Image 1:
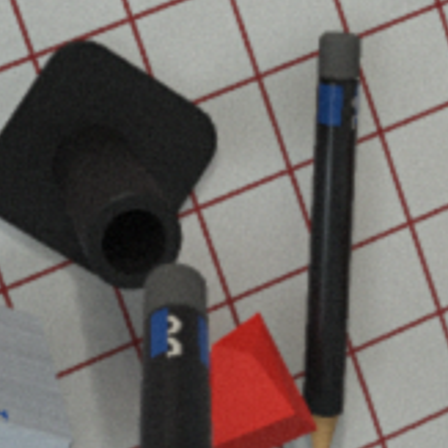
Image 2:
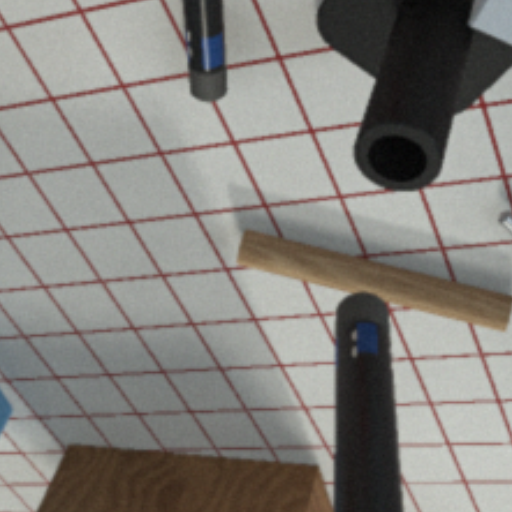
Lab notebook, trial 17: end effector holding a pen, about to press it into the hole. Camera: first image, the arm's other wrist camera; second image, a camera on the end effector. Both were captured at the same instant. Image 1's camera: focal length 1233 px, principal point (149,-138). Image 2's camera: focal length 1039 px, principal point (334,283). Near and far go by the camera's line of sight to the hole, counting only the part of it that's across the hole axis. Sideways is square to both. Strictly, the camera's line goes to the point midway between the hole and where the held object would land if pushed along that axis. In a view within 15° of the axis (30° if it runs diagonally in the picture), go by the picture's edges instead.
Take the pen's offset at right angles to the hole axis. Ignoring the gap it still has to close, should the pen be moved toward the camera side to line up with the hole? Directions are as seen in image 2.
Yes

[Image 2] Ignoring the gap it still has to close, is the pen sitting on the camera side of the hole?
No

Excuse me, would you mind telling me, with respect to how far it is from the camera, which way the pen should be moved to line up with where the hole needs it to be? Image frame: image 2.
Nearer the camera

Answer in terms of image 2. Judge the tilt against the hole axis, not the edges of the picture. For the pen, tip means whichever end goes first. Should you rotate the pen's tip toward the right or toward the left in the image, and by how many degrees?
Toward the right, 9°

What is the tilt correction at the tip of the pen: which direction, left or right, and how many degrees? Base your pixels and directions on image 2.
Right, 9°

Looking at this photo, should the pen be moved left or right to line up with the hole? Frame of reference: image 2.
It should be moved left.

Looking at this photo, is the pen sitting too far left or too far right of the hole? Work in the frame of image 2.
It's sitting too far right.

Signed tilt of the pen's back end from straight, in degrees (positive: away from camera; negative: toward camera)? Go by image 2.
-19°
